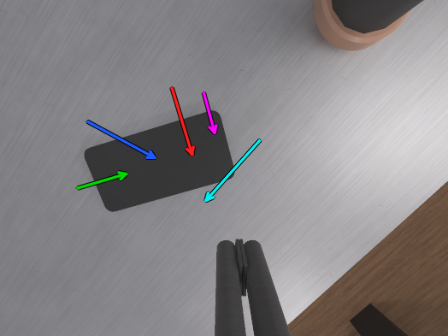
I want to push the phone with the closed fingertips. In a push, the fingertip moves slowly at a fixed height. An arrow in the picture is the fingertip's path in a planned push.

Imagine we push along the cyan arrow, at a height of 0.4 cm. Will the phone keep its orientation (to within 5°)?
No
